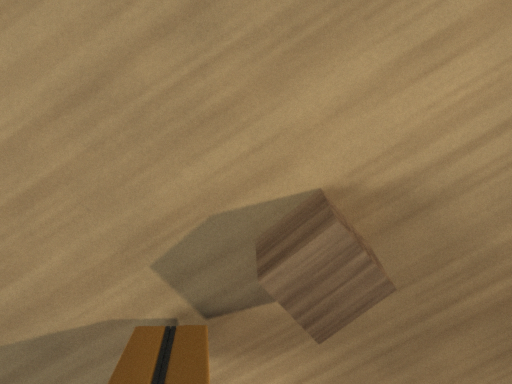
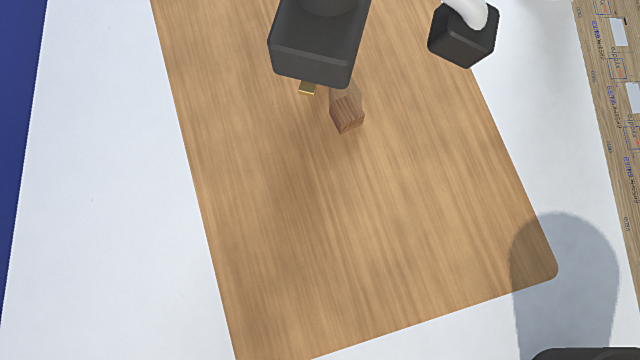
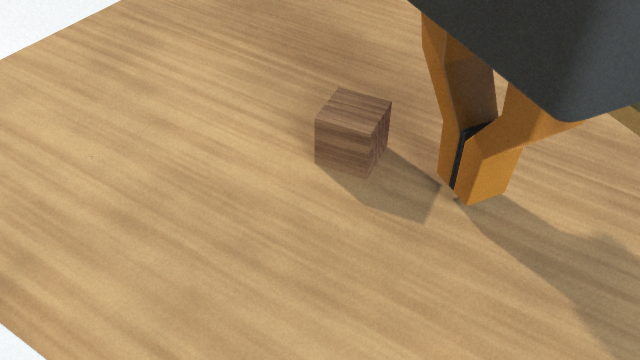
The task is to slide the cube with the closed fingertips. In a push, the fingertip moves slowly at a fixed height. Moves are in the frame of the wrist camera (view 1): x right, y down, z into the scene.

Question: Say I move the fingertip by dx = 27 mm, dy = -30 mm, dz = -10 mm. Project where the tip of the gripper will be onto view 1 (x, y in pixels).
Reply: (271, 249)

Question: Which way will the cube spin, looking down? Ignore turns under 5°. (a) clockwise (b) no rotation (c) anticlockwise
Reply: a
